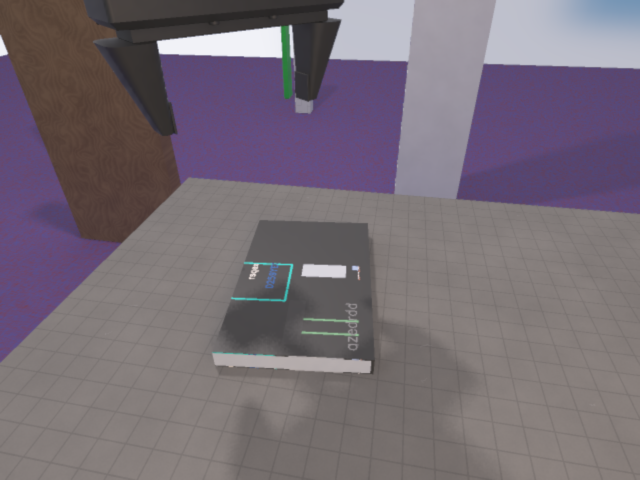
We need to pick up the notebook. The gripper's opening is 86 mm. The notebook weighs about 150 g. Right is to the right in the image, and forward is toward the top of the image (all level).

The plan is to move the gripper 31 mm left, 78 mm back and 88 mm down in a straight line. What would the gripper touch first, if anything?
Nothing
